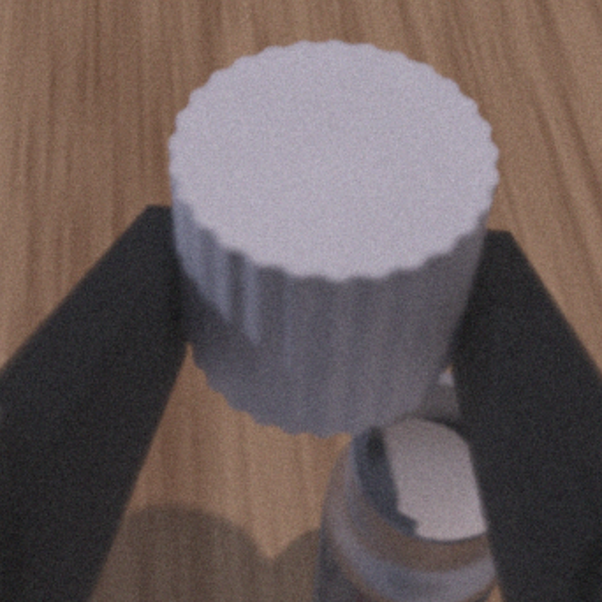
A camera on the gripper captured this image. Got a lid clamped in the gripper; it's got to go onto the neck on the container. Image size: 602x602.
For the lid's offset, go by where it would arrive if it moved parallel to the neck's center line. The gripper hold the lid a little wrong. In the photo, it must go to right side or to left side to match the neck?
Right side
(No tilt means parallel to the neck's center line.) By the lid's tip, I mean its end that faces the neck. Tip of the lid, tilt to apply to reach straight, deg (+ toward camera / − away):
-5°
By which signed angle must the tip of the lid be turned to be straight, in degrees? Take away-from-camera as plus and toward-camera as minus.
+5°
